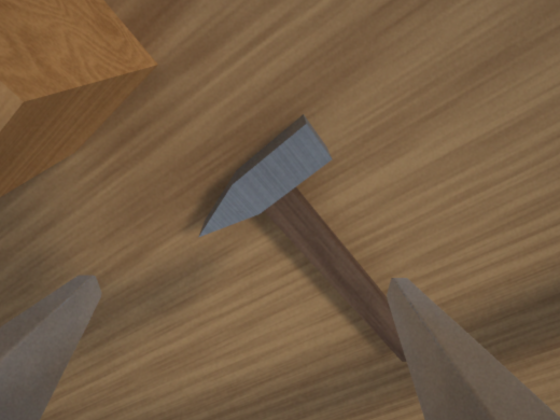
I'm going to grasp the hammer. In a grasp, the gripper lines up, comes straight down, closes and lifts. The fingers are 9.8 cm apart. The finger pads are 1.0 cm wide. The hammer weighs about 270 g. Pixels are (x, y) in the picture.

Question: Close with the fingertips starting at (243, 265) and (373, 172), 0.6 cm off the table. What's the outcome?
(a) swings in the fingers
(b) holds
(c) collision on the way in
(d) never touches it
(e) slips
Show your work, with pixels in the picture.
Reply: Way in: clear.
The fingers overlap it by 1.0 cm from their tips.
Width at the pads: 1.8 cm
Once gripped, the pads press on it head-on.
Weight: about 270 g
Center of mass: (279, 192), 2.6 cm horizontally from the middle of where it's gripped
The pads can hold that.
Answer: b
